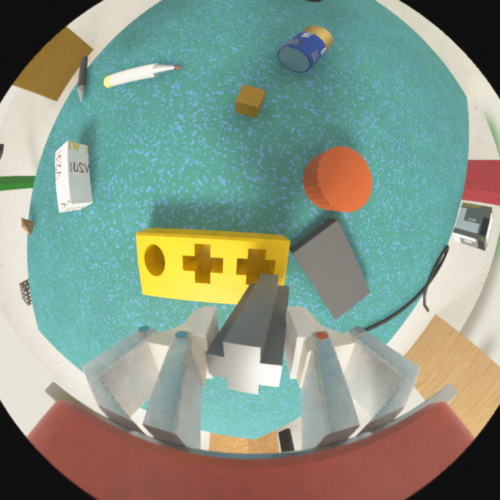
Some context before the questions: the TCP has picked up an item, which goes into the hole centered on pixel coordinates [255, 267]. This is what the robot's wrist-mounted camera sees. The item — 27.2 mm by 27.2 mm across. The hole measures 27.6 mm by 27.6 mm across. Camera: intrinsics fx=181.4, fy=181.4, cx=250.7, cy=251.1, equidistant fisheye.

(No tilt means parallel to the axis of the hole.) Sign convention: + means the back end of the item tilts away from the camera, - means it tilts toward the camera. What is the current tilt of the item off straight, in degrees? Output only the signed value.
-8
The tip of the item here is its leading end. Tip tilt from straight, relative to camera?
8° away from the camera.
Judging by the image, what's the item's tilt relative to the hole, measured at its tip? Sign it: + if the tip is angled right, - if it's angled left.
14°
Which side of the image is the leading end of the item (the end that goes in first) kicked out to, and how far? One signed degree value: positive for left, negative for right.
-14°
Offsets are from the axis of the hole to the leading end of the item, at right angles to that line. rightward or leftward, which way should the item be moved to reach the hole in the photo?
leftward
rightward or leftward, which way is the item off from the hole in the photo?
rightward
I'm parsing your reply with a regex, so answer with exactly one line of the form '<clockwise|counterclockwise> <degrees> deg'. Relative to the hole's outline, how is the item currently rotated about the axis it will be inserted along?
counterclockwise 5 deg
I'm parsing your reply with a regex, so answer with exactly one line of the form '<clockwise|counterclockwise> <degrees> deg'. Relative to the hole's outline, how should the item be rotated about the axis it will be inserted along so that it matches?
clockwise 5 deg
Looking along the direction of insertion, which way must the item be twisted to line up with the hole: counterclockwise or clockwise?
clockwise
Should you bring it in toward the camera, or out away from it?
In toward the camera
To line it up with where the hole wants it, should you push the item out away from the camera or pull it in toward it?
Pull in
